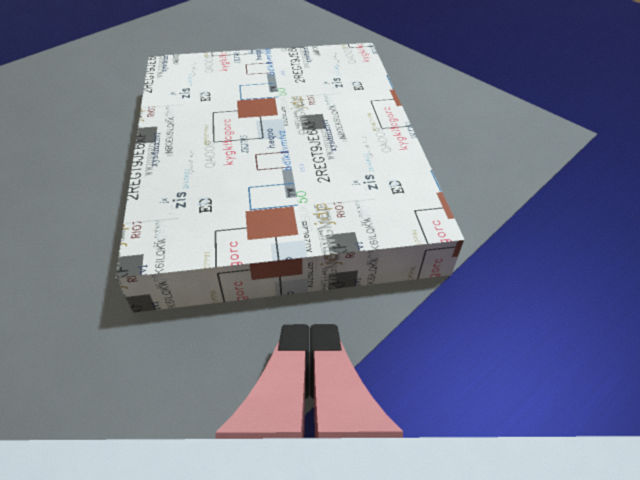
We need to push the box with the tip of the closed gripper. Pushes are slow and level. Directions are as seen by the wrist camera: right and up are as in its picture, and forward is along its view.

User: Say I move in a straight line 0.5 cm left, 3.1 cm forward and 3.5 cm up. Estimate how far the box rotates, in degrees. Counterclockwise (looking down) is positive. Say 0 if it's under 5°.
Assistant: 0

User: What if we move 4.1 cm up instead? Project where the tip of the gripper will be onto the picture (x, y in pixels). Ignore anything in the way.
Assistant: (309, 220)

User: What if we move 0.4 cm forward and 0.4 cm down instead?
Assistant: (308, 355)

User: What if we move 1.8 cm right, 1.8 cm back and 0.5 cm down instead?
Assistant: (371, 379)
